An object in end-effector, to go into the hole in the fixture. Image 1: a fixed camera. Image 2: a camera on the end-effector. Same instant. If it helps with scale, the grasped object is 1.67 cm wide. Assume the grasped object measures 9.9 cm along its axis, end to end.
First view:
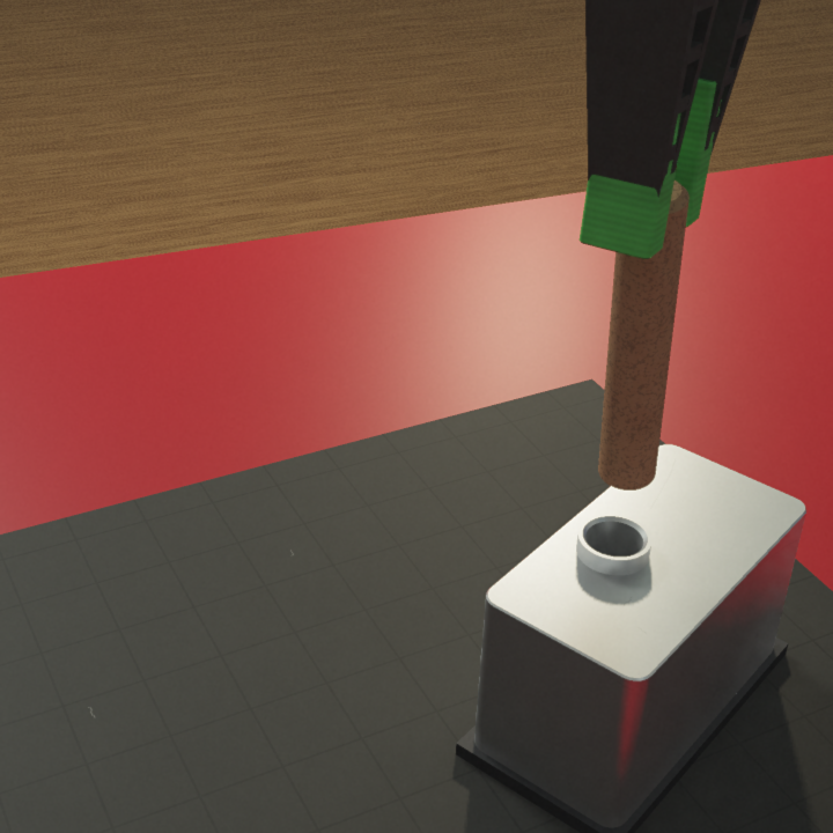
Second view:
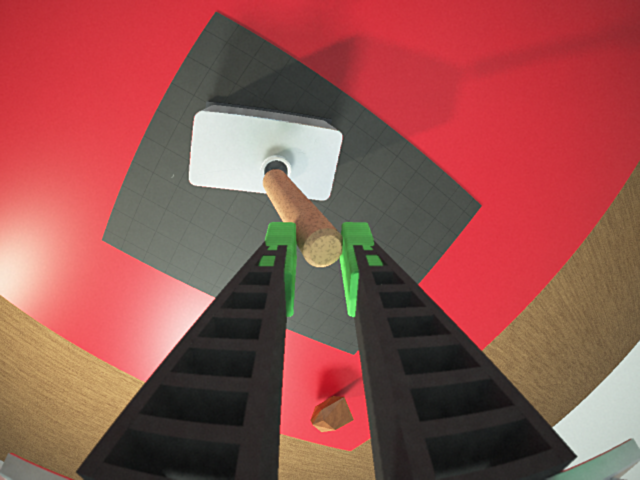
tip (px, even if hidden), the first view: (626, 475)
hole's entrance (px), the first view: (615, 536)
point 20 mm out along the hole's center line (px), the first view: (622, 482)
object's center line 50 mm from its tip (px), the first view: (639, 343)
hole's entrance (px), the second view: (276, 172)
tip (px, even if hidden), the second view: (274, 181)
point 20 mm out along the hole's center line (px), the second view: (277, 180)
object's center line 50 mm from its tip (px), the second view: (293, 207)
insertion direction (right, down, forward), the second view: [-0.16, -0.45, 0.88]
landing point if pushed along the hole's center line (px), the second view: (273, 172)
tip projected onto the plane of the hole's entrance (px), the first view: (617, 533)
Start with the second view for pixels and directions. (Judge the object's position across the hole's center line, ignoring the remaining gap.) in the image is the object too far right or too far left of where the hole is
too far left
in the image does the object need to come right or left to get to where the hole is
right
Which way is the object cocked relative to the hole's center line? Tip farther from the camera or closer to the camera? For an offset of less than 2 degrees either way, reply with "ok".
ok
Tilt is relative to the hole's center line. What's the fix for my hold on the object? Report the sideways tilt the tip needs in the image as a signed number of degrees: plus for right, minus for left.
9.4°
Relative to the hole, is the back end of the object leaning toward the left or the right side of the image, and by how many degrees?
Toward the right side, 9.4 degrees
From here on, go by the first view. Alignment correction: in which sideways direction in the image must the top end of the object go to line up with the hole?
Right
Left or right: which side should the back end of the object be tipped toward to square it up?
Right
